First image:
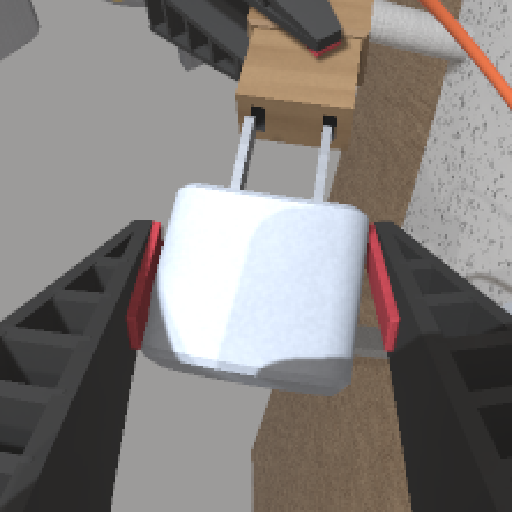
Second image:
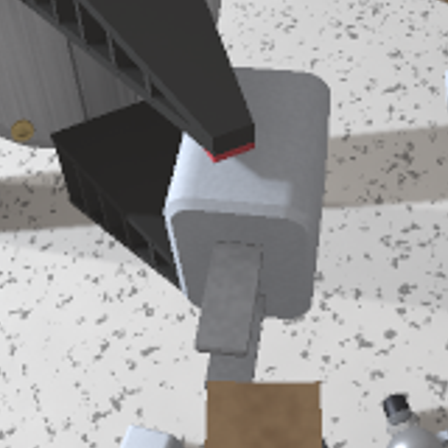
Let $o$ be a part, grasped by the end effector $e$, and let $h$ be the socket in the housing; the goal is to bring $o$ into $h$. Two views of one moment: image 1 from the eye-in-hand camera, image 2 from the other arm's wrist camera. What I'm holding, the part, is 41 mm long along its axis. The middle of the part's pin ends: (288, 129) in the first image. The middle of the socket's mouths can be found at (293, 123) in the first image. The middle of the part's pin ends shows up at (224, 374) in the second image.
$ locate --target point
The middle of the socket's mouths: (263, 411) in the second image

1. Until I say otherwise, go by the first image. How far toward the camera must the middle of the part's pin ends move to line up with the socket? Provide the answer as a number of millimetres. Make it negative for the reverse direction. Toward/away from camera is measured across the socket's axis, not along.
-5.0
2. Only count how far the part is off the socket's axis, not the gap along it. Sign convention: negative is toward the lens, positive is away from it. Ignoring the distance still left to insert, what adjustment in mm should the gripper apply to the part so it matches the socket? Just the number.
5.0
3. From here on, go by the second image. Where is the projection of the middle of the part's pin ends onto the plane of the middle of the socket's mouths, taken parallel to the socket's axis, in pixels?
(223, 411)
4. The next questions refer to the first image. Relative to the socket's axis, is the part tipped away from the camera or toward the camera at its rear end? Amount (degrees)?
away, 7°
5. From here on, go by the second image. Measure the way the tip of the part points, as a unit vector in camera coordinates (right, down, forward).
[-0.14, 0.83, -0.54]
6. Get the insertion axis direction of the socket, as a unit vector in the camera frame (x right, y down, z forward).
[-0.01, 0.85, -0.53]
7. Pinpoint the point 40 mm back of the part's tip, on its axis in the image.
(265, 135)
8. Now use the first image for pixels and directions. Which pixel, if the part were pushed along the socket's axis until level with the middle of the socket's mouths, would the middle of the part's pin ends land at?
(293, 106)
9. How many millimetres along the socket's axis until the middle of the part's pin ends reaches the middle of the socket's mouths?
5.0 mm
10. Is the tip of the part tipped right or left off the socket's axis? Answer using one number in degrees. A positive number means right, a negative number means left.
-2
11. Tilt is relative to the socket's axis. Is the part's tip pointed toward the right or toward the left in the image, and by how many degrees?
Toward the left, 2°
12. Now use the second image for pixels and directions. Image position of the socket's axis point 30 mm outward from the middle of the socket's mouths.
(264, 211)
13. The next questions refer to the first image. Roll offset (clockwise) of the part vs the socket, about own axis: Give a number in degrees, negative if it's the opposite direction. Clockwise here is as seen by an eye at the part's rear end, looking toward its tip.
2
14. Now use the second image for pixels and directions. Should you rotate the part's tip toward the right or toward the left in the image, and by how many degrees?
Toward the right, 8°
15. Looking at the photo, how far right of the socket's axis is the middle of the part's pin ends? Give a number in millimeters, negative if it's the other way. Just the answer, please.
-5.0
